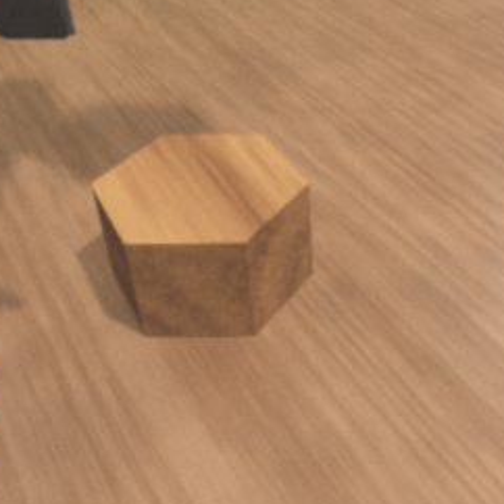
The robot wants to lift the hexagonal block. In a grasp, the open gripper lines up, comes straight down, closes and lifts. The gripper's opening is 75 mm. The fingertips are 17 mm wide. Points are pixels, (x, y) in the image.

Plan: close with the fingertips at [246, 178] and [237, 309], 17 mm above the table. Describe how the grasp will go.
It's held firmly, and lifts cleanly.
